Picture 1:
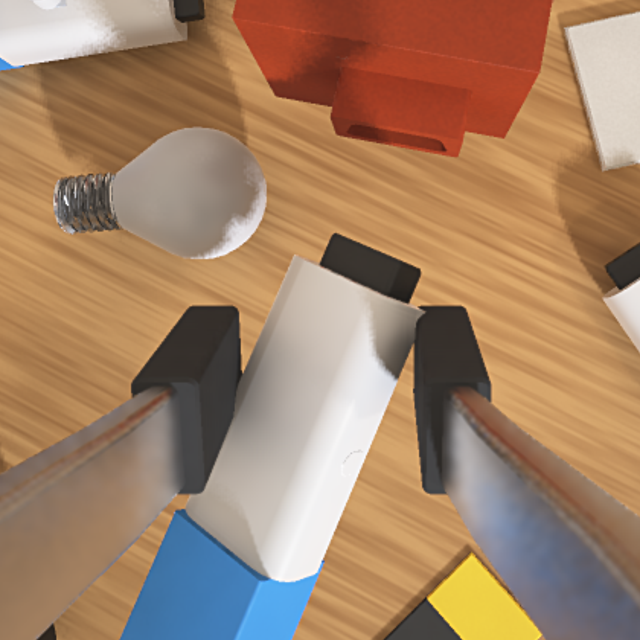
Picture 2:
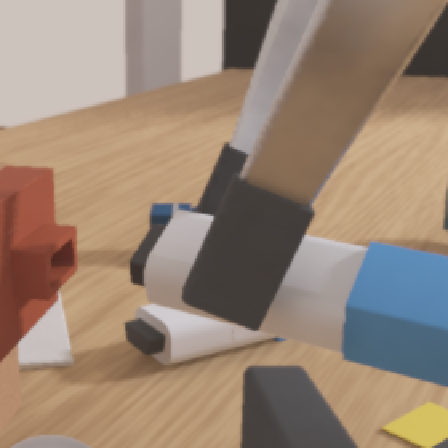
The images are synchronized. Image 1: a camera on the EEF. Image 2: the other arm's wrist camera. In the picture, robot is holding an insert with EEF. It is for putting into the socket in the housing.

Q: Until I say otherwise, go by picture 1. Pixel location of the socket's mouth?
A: (396, 137)
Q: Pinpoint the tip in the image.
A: (374, 249)
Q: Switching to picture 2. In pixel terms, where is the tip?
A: (143, 250)
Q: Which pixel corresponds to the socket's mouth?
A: (62, 261)
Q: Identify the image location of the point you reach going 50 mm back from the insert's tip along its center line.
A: (351, 299)
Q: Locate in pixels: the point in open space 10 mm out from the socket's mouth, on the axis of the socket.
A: (100, 264)
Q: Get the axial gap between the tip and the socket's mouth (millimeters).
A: 20.8 mm
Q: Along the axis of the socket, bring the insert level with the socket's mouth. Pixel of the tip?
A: (62, 244)
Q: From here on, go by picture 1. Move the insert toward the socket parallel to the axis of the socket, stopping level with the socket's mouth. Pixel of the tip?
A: (398, 131)
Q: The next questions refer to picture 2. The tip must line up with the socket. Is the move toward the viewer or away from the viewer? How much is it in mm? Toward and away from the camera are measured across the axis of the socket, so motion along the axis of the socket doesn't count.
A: away, 1.2 mm
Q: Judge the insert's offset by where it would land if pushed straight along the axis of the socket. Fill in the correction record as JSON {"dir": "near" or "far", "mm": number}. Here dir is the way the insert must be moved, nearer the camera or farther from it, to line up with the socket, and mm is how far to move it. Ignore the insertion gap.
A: {"dir": "far", "mm": 1.2}
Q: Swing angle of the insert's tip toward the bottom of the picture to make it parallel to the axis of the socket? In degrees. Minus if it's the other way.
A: 8.3
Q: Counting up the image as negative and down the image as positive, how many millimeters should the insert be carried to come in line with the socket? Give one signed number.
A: +4.2 mm
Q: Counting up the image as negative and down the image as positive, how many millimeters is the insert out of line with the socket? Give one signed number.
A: -4.2 mm
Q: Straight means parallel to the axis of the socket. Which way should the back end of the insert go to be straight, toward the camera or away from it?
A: Away from the camera, by 9.9°.
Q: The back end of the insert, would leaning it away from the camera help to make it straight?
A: Yes
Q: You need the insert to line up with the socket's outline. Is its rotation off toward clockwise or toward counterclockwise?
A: It's off toward counterclockwise.
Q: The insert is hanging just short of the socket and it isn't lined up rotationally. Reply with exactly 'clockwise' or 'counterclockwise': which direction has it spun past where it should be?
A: counterclockwise
